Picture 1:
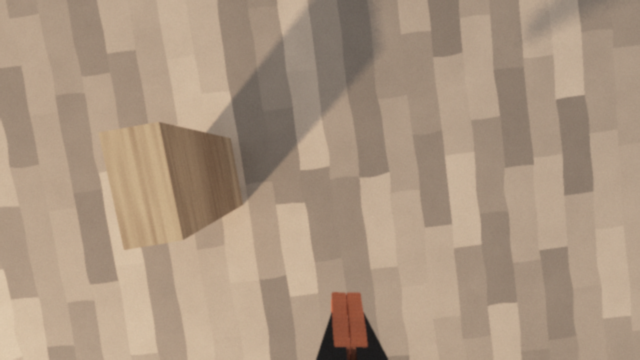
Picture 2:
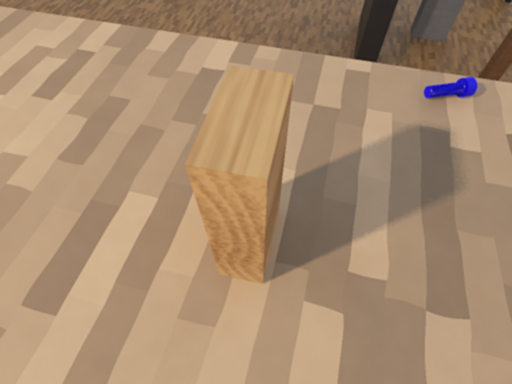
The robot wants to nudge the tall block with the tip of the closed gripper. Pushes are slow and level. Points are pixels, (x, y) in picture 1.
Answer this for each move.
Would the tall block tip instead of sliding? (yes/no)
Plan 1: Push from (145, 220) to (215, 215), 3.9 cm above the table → no
